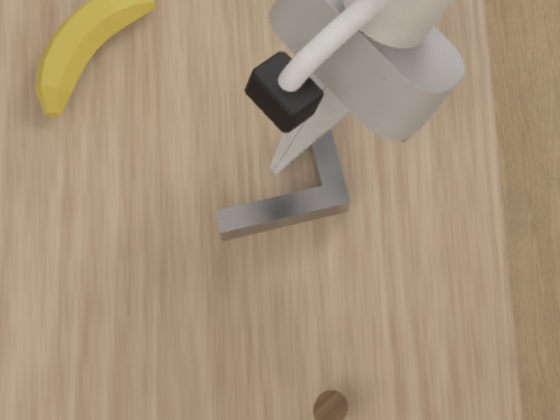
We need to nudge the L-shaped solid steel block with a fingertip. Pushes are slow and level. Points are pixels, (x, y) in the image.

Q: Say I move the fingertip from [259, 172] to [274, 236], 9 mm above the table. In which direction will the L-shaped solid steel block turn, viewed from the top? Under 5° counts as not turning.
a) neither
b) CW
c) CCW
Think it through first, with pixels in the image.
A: In the image, it goes mostly down.
The center of mass is at [298, 184].
The push's line passes left of the center of mass.
Pushing down, left of the center of mass, turns it counterclockwise.
Answer: c
